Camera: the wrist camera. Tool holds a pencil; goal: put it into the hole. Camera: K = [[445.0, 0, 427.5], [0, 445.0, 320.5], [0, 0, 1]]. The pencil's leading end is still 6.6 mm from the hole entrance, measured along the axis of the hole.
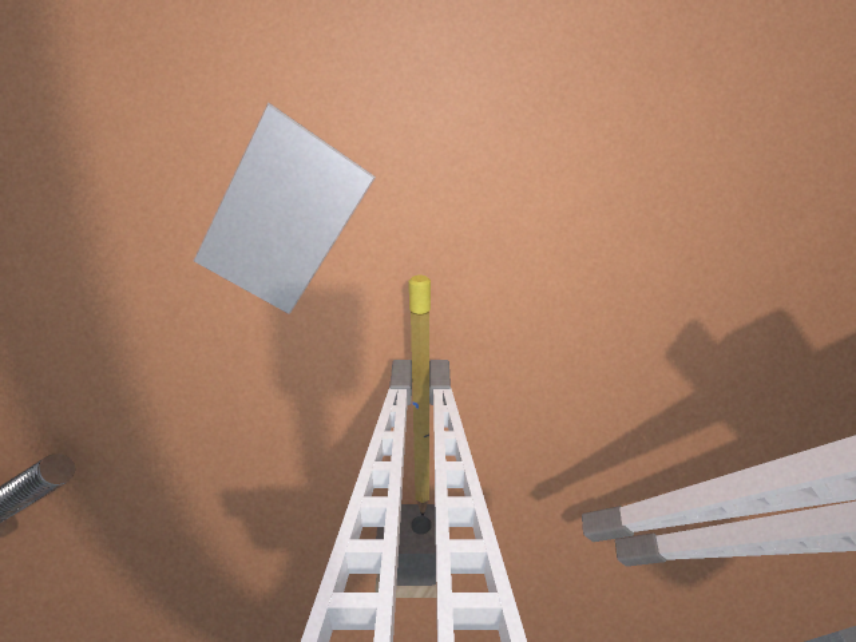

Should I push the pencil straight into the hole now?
Yes. It's lined up and straight, so slide it straight in.
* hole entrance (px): (421, 524)
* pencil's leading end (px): (422, 515)
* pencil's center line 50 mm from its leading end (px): (421, 445)
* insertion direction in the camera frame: [0.00, 0.87, 0.50]
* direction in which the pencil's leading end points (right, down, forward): [0.00, 0.87, 0.50]
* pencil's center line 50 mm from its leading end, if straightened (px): (422, 445)
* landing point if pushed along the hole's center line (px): (422, 523)
